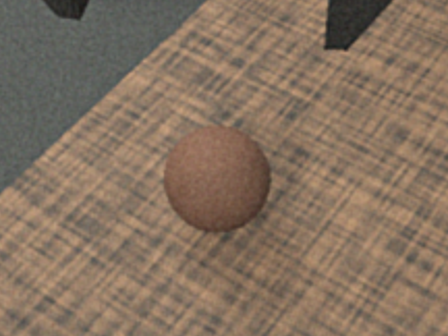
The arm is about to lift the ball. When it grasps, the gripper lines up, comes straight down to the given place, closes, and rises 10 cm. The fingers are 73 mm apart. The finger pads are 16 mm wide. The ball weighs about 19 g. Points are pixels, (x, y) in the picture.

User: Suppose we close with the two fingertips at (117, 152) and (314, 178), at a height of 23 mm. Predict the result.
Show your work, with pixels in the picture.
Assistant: Way in: clear.
The fingers overlap it by 16 mm from their tips.
Width at the pads: 37 mm
Once gripped, the pads press on it about 10° from head-on.
Weight: about 19 g
Center of mass: (217, 179), 3 mm horizontally from the middle of where it's gripped
The pads can hold that.
Answer: It's held firmly, and lifts cleanly.
